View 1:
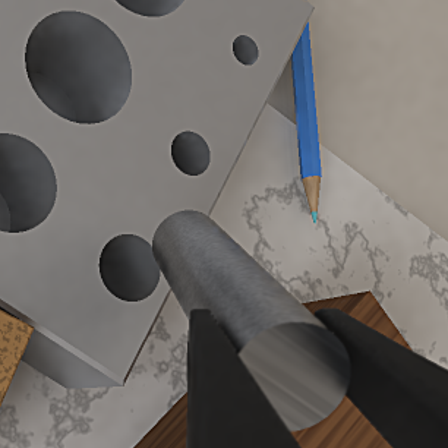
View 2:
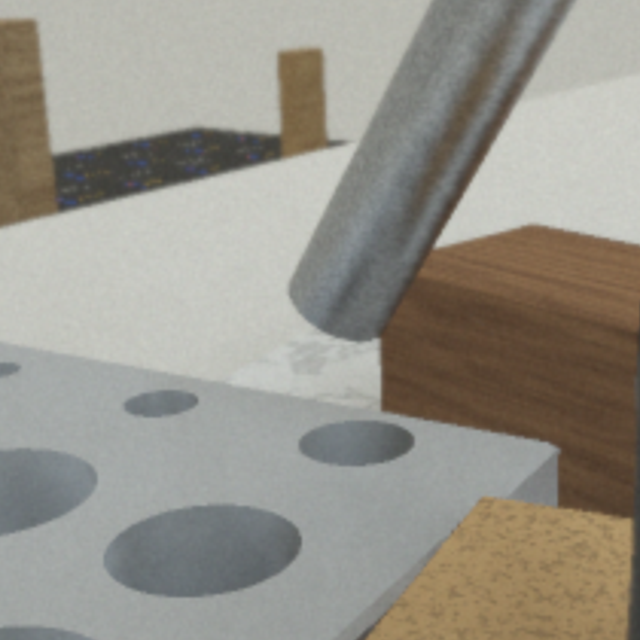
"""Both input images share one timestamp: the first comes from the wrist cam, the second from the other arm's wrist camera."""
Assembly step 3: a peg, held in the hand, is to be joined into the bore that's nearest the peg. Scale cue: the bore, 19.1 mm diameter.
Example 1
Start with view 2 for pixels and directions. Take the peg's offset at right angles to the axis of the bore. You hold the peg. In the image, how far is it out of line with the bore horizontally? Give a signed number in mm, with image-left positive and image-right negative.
+2.2 mm
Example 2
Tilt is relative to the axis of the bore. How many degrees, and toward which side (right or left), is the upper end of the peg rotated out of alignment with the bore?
25° to the right
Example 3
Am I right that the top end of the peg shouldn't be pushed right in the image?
Yes
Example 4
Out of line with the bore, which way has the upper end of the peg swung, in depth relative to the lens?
Toward the lens
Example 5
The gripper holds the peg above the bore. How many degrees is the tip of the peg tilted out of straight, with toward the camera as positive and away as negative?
-22°
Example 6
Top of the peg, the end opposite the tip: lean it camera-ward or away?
Away
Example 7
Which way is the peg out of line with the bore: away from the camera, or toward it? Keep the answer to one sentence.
It is out of line away from the camera.
